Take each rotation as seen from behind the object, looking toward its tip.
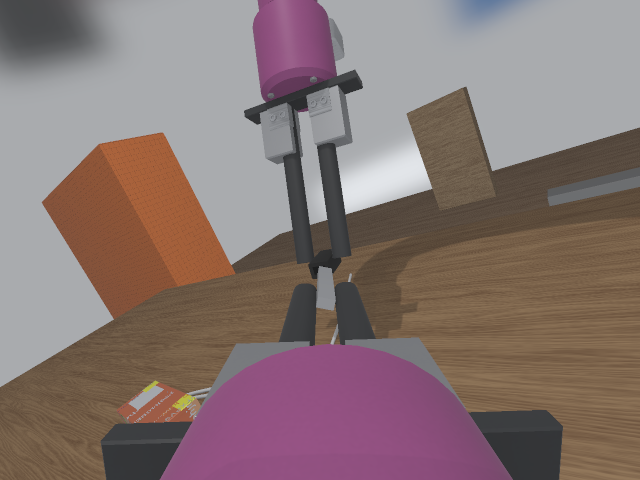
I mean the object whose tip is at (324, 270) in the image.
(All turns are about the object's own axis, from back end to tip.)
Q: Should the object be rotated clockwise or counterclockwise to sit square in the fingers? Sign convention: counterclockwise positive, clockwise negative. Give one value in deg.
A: +13

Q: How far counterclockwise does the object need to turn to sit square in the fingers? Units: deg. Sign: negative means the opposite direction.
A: +13
